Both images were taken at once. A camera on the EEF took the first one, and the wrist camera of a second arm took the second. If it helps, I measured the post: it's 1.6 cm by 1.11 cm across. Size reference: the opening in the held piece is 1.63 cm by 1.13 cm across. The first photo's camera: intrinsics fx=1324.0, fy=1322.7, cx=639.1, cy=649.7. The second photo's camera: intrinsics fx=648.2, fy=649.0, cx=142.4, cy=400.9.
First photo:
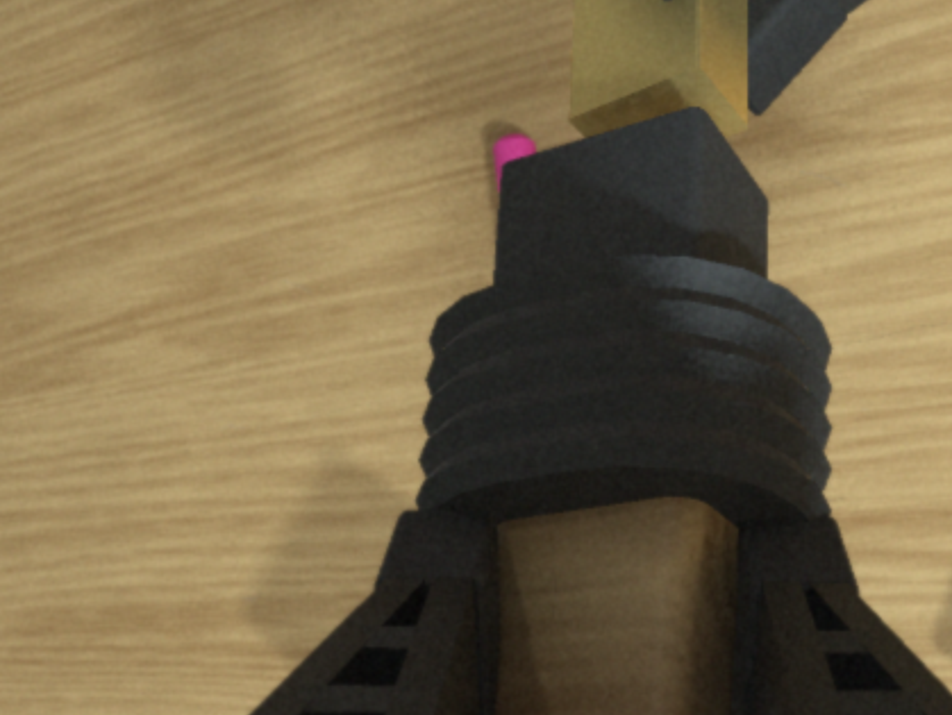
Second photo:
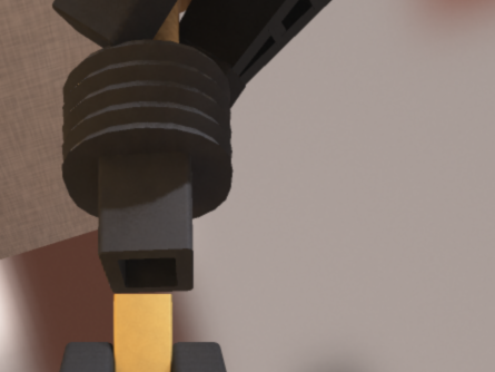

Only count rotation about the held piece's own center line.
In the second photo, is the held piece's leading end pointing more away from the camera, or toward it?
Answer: toward

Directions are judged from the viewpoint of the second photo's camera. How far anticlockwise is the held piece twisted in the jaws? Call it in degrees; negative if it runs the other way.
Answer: -28
